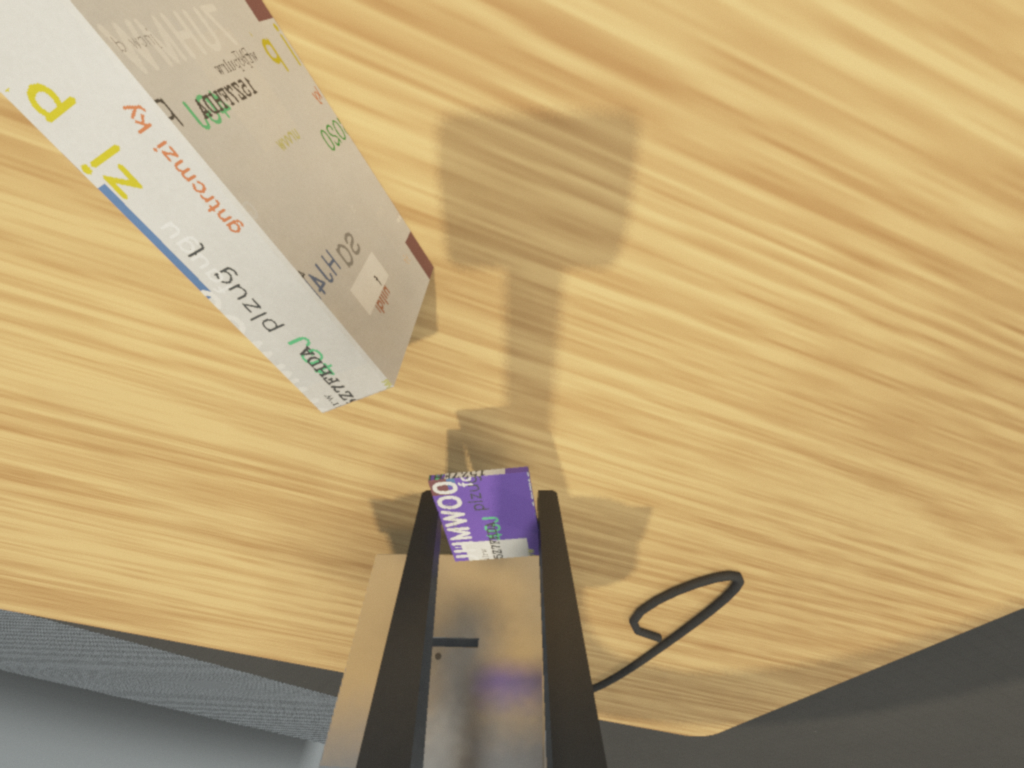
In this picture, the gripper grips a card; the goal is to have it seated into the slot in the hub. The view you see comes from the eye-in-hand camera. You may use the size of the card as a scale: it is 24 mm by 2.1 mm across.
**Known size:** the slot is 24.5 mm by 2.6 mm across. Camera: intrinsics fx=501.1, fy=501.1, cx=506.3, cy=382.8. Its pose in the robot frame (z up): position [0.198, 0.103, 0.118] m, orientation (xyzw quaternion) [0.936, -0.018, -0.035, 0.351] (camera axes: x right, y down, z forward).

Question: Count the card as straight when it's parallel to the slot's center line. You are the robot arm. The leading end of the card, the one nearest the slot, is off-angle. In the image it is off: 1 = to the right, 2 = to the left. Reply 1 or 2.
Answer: 1
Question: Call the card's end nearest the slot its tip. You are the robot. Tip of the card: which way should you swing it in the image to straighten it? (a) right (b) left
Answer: b
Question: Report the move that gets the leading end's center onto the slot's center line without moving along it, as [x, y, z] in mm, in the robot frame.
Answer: [-21.5, -0.1, 6.8]
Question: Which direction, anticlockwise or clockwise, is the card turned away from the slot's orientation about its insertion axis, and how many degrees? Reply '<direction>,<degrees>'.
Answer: anticlockwise,2
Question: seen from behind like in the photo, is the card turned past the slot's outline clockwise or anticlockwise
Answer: anticlockwise
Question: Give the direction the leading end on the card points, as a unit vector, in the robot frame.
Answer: [0.09, -0.99, 0.09]
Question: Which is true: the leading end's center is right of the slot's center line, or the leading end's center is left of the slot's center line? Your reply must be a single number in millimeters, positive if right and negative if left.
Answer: 23
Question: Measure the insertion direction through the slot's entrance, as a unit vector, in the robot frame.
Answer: [0.01, -1.00, 0.00]
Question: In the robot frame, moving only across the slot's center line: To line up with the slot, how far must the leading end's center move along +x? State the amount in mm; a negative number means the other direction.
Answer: -21
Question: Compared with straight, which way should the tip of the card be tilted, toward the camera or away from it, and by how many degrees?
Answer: Away from the camera, 6°
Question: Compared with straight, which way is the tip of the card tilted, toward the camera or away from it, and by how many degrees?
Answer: Toward the camera, 6°
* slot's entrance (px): (440,642)
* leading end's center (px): (498,555)
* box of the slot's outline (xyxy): [401, 636, 478, 647]
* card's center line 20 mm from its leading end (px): (486,507)
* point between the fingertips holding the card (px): (489,495)
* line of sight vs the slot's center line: 24 degrees
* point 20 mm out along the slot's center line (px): (430,613)
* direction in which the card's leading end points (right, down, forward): [0.15, 0.80, 0.58]
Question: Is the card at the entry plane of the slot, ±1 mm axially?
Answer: no
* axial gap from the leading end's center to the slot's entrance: 41 mm
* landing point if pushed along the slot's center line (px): (508,622)
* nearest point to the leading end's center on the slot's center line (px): (416,577)
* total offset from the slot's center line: 23 mm
